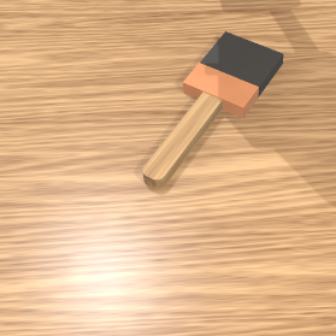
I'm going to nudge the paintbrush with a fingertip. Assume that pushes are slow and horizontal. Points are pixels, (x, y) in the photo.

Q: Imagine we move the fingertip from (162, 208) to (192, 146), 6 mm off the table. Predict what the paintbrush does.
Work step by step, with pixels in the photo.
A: In the photo, it goes mostly up.
The center of mass is at (217, 94).
The push's line passes through the center of mass.
Pushing up, through the center of mass, slides it with almost no turn.
Answer: It slides along with almost no turn.
